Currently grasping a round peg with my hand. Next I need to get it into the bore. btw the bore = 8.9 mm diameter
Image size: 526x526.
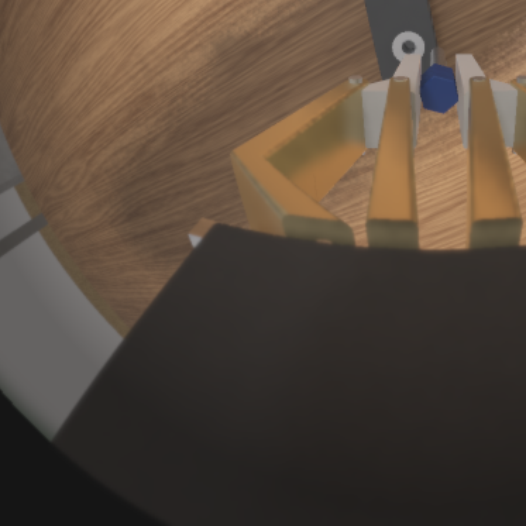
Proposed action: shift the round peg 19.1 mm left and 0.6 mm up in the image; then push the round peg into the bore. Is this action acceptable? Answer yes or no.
No. Swing the round peg's tail end 2° up in the image, pivoting on its tip. Then make that move, and slide it straight in.
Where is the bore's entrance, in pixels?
(408, 47)
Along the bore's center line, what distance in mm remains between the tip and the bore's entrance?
Can't tell exactly from nearly end-on: about 0 to 23 mm. A side view would settle it.
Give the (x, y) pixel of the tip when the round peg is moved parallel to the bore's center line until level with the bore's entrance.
(438, 48)
